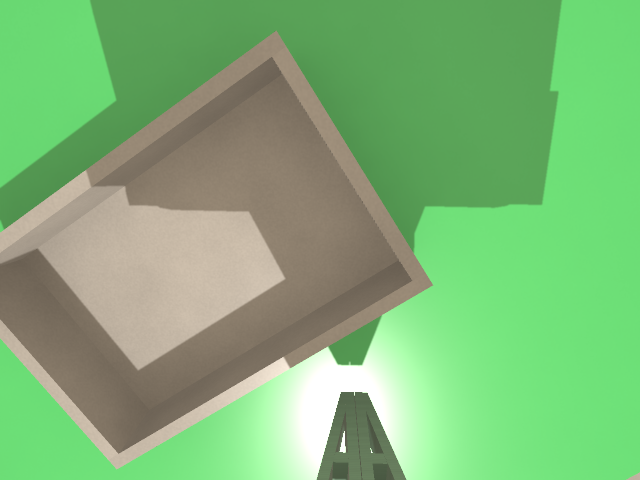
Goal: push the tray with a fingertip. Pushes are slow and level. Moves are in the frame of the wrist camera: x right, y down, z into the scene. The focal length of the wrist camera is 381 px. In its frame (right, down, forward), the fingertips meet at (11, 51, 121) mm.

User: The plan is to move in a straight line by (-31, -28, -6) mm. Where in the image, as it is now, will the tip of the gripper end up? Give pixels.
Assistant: (253, 315)

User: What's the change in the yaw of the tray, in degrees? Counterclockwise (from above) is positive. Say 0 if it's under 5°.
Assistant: 0

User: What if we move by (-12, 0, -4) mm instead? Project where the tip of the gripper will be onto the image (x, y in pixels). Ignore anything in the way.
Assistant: (314, 405)

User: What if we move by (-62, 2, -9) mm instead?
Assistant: (146, 419)

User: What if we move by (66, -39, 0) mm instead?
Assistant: (560, 277)
